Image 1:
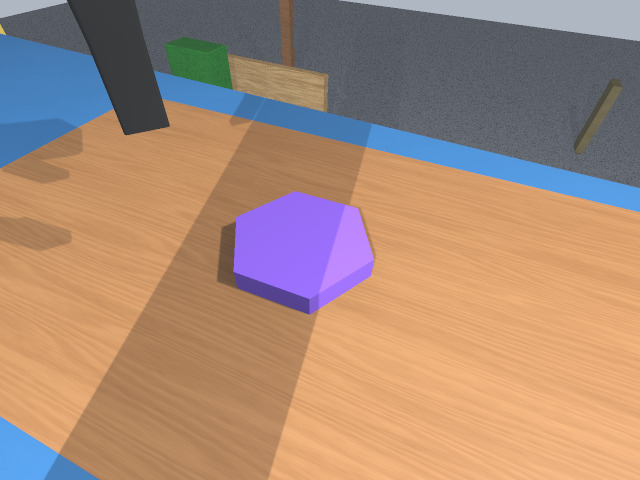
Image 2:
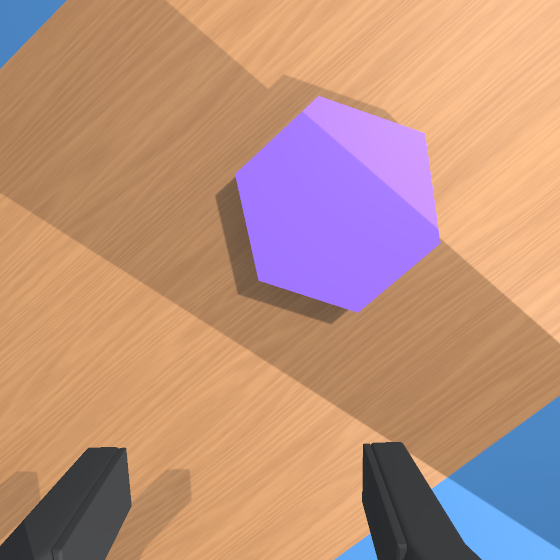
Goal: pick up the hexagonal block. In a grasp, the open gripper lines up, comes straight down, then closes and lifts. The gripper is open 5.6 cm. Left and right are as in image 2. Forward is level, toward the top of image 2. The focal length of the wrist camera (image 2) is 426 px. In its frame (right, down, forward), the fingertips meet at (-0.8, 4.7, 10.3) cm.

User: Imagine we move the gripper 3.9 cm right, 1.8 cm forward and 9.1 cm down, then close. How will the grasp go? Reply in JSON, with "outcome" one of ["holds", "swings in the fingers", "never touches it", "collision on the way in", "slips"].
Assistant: {"outcome": "slips"}

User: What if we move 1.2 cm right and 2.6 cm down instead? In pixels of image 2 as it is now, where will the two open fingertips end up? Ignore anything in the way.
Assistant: (198, 422) and (384, 419)

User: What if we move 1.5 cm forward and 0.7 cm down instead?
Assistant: (135, 403) and (359, 399)
